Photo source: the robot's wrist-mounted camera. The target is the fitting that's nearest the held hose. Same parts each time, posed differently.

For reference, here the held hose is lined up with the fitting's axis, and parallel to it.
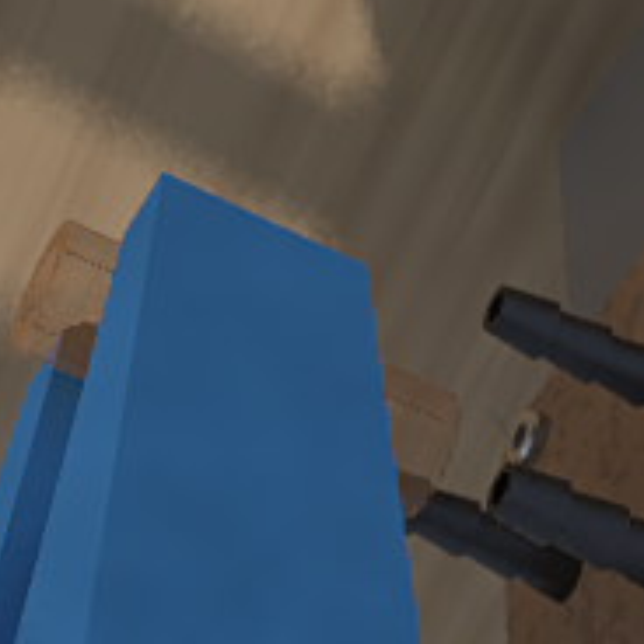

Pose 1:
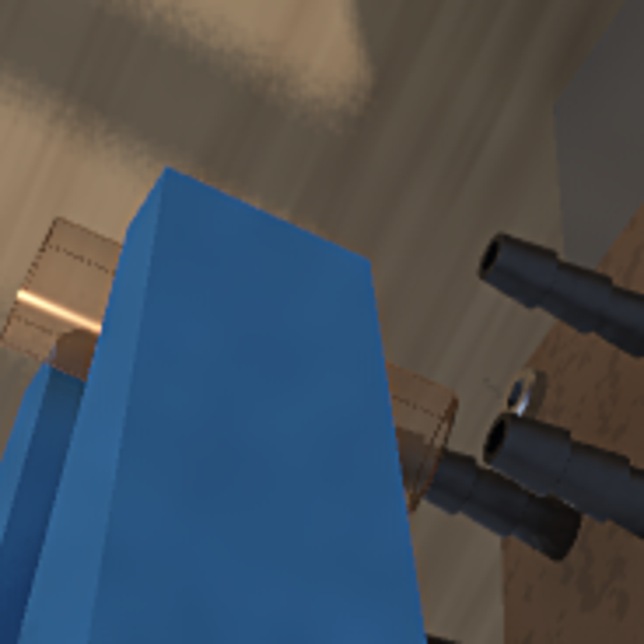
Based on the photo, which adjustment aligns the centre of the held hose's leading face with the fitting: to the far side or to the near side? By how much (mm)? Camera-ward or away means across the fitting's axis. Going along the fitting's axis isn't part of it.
near side, 1.9 mm

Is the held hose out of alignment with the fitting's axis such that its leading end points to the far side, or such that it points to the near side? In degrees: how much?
near side, 11°

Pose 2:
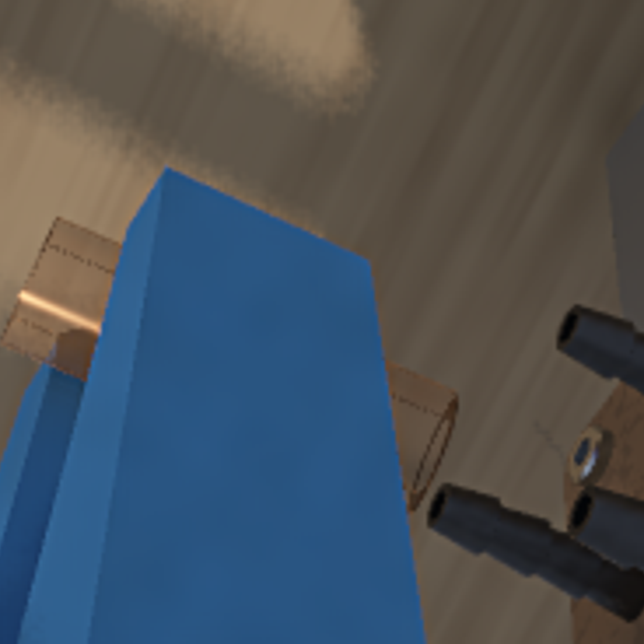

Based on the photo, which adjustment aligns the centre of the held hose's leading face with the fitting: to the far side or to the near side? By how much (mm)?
far side, 1.0 mm

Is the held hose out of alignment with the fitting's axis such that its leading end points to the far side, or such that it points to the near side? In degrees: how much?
near side, 10°

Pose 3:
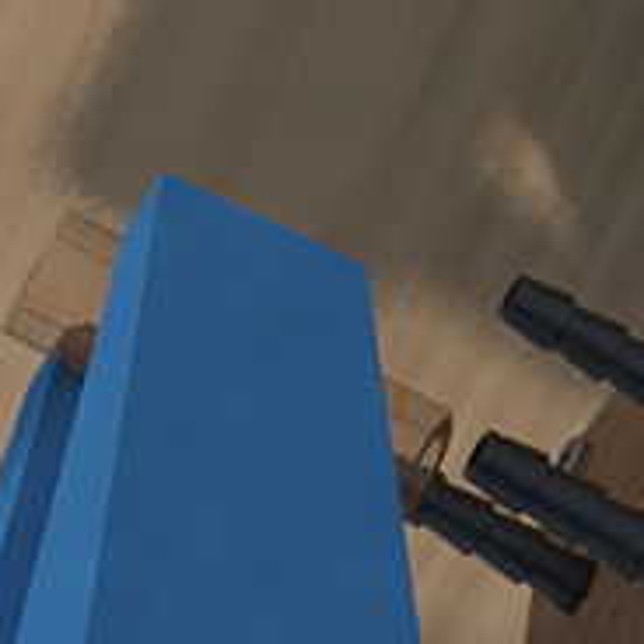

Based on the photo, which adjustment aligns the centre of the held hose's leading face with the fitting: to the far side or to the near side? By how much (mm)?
far side, 2.5 mm

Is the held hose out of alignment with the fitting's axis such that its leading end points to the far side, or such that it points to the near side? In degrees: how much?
far side, 1°
